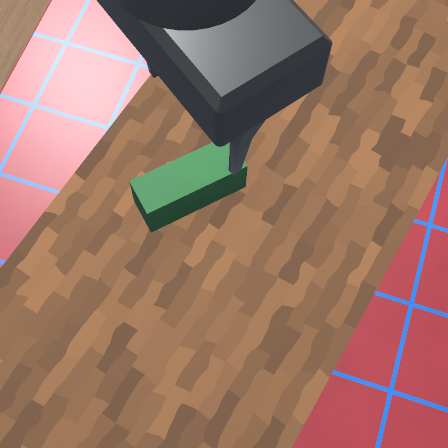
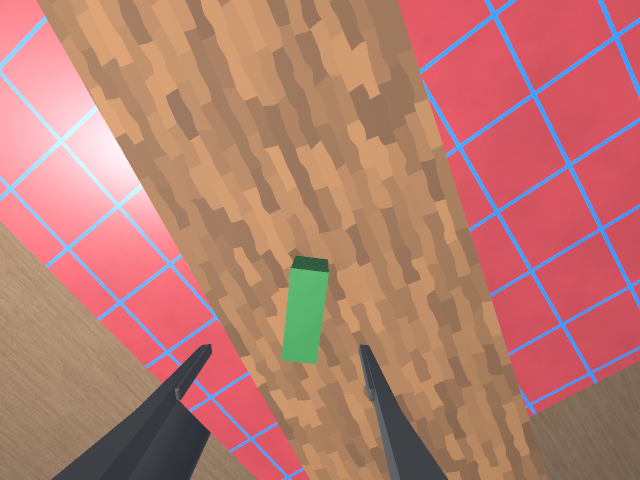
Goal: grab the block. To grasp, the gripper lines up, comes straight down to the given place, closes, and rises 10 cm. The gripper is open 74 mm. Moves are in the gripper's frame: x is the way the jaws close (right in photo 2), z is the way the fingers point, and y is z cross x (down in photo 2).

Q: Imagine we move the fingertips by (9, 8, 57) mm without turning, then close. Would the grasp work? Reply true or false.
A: true
